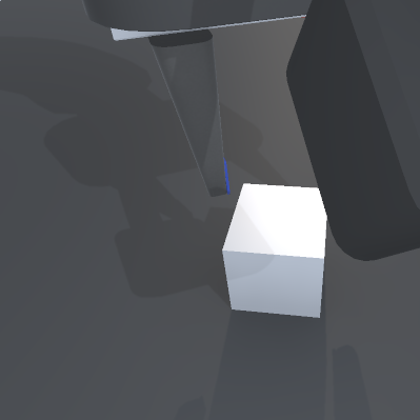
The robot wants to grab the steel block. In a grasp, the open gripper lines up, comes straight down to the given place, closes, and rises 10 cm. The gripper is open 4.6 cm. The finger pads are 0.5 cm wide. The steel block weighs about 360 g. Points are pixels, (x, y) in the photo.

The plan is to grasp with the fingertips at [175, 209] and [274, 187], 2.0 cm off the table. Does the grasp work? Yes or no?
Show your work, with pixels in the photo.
Way in: clear.
Between the pads: nothing. They close 0.8 cm to the side of it.
Answer: No
